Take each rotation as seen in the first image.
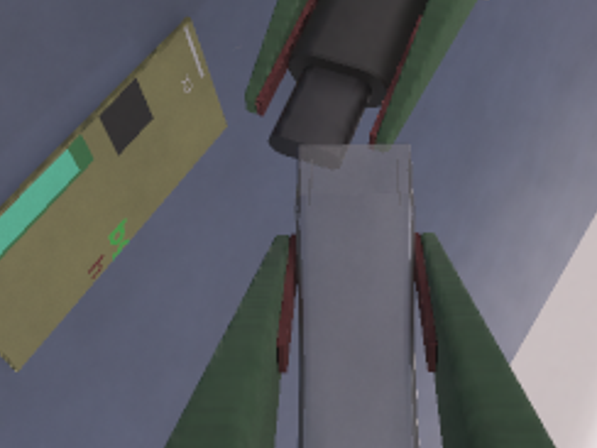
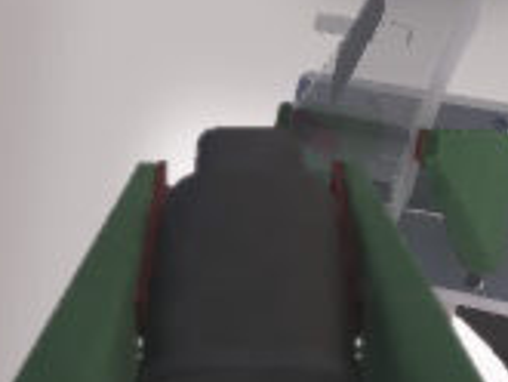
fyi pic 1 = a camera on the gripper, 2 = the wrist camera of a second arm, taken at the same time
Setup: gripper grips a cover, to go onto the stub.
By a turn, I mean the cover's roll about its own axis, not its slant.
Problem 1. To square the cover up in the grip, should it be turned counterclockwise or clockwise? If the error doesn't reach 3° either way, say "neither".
neither
